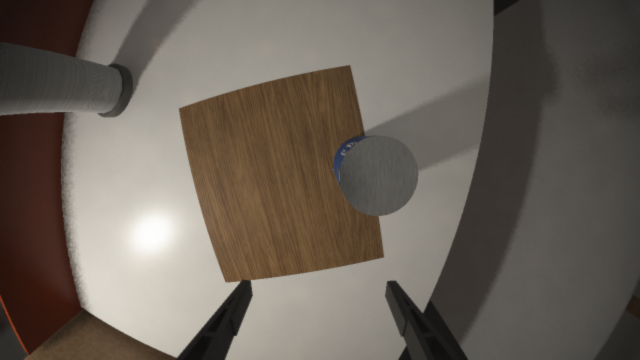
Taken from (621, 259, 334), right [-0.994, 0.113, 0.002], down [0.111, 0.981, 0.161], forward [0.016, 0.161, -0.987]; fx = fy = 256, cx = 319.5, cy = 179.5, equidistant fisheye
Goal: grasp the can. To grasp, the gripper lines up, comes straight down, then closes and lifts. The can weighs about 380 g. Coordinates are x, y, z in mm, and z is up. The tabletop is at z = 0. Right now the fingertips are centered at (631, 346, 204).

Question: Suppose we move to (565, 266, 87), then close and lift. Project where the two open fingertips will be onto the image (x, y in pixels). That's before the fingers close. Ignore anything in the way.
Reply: (335, 138) and (415, 140)

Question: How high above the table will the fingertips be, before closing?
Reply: 87 mm

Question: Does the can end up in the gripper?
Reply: No
